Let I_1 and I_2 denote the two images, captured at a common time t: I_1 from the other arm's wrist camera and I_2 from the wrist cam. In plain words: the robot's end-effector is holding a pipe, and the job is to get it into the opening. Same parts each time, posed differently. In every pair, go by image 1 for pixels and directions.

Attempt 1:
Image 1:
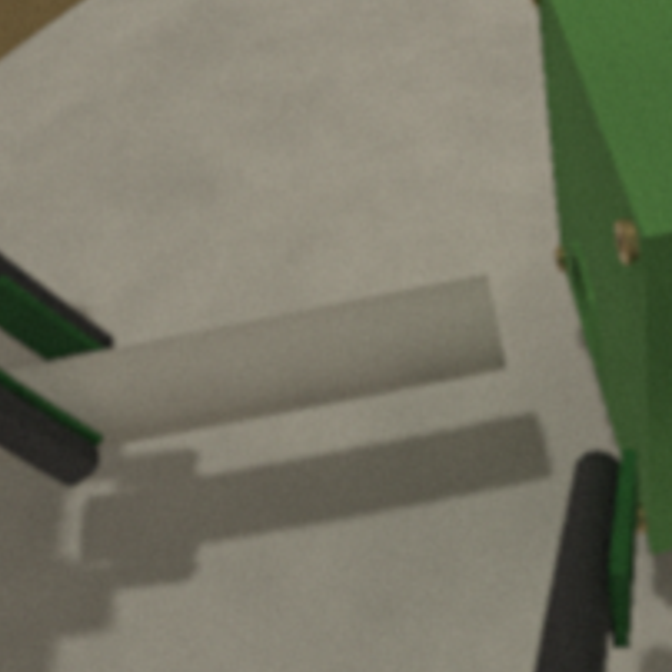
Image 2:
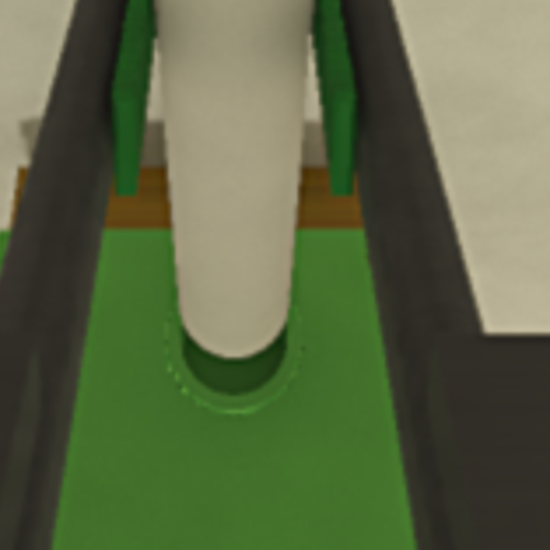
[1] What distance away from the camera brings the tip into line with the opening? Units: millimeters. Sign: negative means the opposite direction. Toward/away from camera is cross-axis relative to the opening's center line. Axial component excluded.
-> 0.0
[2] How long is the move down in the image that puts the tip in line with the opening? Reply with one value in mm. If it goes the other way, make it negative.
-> 0.0
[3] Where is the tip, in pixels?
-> [496, 321]
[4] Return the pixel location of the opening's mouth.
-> [582, 304]
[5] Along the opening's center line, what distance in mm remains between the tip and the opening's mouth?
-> 17.7 mm

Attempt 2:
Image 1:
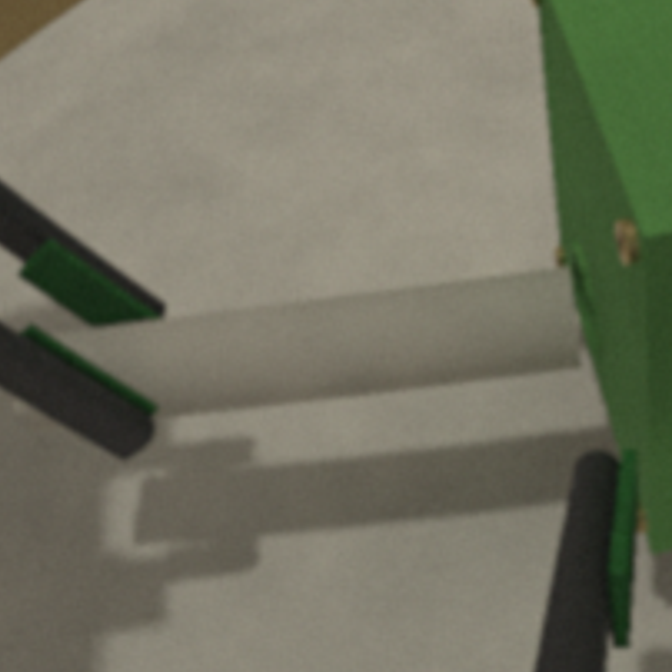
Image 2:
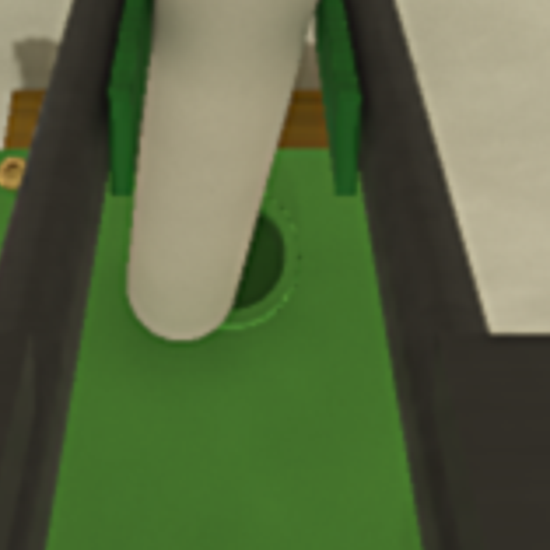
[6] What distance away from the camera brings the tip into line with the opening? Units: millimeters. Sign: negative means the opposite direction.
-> 10.6
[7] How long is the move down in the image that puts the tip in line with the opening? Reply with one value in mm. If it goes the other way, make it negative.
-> -2.2
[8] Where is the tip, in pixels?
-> [574, 317]
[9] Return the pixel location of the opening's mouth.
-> [582, 304]
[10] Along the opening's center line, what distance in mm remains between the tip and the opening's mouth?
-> 3.1 mm

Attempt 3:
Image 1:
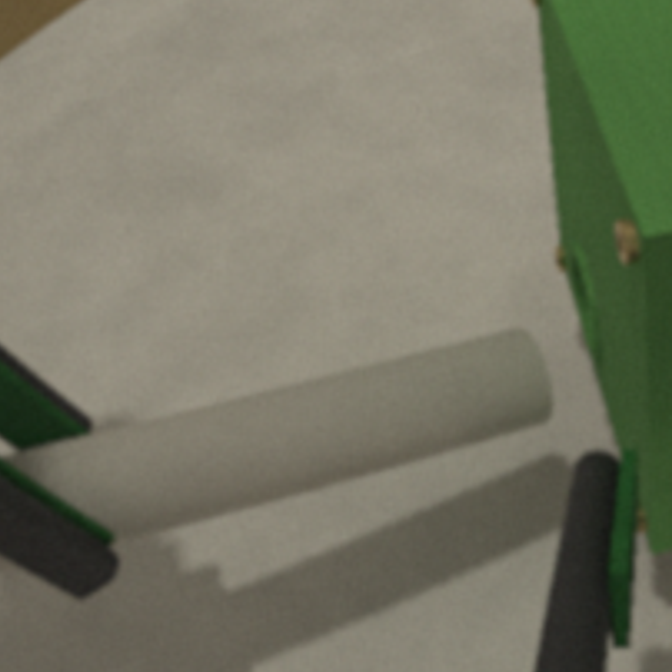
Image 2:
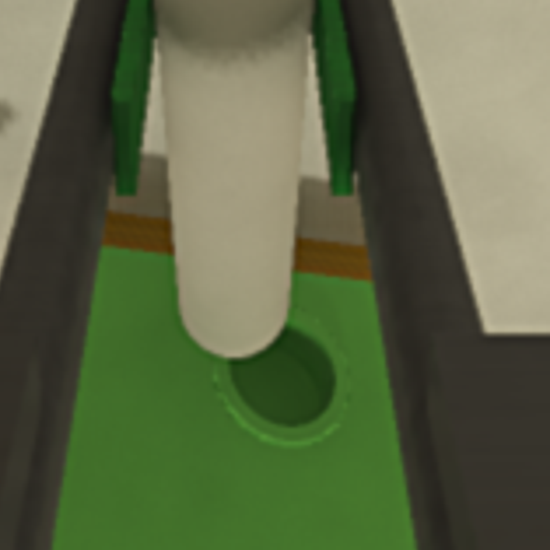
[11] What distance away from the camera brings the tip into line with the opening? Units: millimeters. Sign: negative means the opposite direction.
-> 5.4
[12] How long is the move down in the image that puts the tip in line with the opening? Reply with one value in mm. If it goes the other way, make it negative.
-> -11.8
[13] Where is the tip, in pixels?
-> [530, 375]
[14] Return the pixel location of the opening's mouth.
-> [582, 304]
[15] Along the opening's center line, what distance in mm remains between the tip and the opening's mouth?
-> 13.4 mm

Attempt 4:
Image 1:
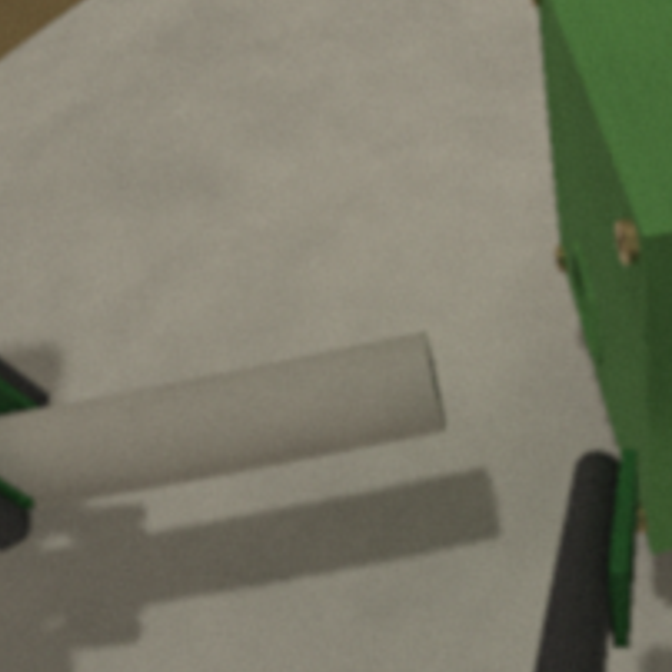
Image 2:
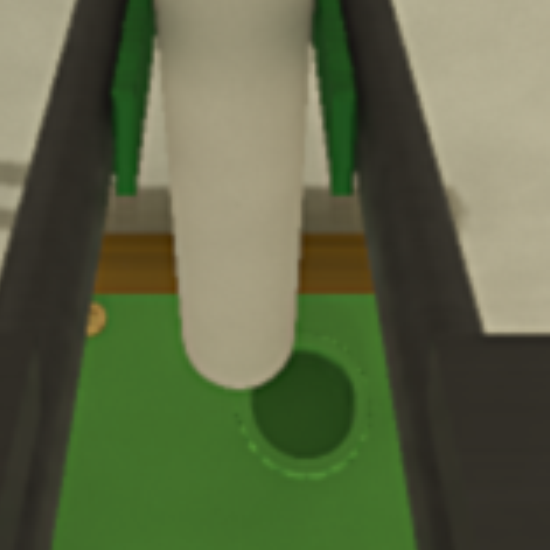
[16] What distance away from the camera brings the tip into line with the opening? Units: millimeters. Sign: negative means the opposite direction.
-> 8.8
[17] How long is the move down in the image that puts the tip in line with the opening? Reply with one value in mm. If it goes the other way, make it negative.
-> -9.1
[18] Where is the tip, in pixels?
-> [435, 381]
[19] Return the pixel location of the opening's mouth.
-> [582, 304]
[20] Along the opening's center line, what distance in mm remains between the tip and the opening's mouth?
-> 31.7 mm
